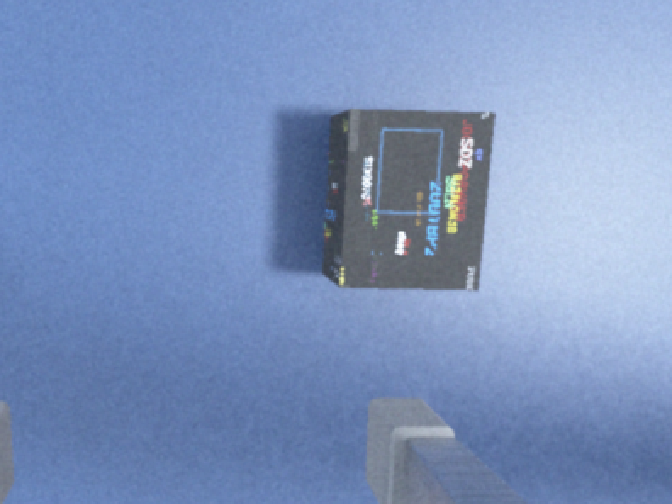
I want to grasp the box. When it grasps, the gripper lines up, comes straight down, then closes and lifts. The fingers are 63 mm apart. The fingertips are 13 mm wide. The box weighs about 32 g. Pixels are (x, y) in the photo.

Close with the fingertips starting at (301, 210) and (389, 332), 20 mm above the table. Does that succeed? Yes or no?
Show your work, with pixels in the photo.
Way in: clear.
The fingers overlap it by 16 mm from their tips.
They meet a corner or a slope.
That's too steep for friction to hold.
Answer: No
